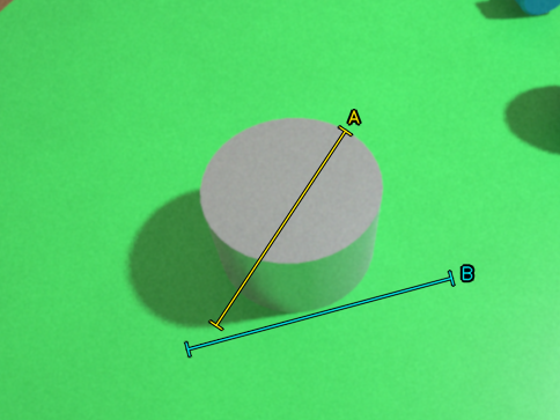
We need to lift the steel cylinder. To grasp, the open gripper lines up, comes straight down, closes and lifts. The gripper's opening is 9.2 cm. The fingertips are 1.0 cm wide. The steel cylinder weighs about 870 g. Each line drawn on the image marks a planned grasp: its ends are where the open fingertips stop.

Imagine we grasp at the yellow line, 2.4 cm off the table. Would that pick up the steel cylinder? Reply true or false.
true
